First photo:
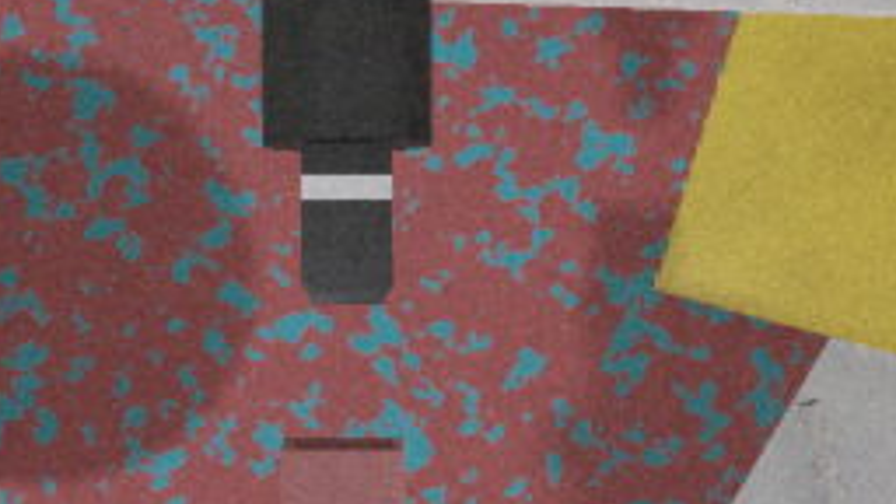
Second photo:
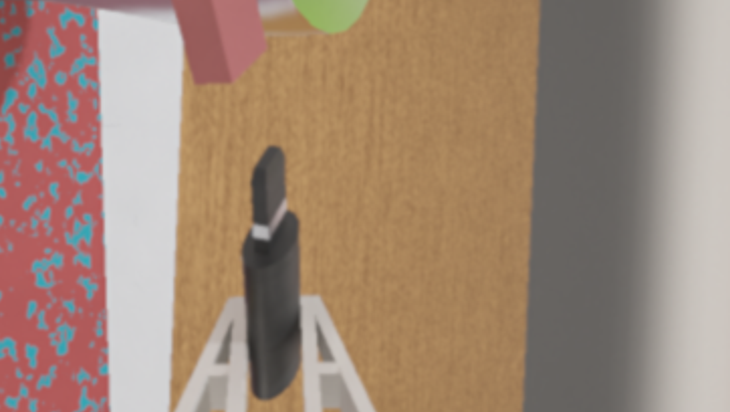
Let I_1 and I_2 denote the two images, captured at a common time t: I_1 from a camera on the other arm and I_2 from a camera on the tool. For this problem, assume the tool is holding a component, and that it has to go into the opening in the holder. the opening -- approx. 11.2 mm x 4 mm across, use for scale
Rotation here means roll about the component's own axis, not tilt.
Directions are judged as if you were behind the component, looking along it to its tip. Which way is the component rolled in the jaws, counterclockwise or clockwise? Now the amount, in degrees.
19° counterclockwise
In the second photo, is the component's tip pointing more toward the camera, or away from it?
Toward
